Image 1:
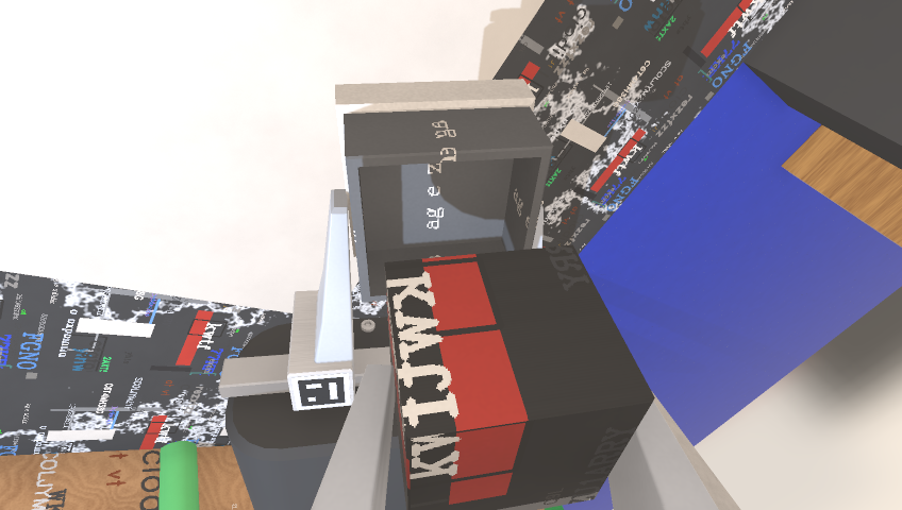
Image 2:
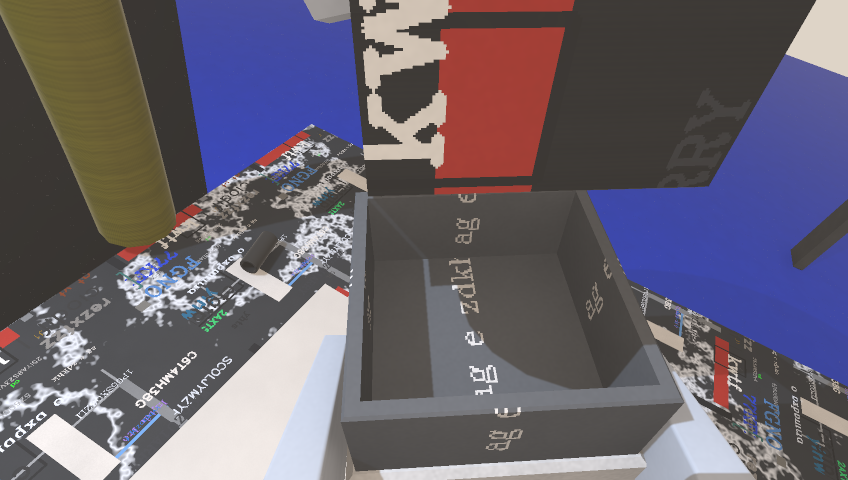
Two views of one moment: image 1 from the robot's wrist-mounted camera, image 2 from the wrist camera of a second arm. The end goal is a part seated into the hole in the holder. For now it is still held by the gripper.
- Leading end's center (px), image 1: (473, 314)
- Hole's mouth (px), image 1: (448, 232)
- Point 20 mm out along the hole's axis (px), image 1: (465, 300)
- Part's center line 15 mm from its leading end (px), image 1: (494, 387)
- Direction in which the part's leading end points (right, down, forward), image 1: [-0.18, -0.68, 0.71]
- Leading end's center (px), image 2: (509, 104)
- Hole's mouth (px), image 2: (488, 275)
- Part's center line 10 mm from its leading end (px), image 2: (524, 10)
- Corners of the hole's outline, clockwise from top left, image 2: (367, 198), (575, 191), (660, 384), (360, 401)
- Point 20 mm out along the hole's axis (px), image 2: (506, 165)
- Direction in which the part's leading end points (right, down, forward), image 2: [-0.01, 0.69, 0.72]
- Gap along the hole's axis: 0.0261 m
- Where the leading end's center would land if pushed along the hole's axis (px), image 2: (485, 260)
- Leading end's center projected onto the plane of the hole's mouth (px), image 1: (449, 222)

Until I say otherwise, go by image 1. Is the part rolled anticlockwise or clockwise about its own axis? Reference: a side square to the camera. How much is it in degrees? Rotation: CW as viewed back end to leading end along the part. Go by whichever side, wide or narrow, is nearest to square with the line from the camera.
14 degrees clockwise

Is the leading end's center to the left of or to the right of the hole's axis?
Right

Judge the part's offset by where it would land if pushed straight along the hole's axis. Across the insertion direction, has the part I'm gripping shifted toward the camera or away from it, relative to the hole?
It has shifted toward the camera.

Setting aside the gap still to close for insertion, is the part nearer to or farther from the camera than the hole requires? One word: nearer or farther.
nearer

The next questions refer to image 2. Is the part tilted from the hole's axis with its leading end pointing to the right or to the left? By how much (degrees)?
1 degree left
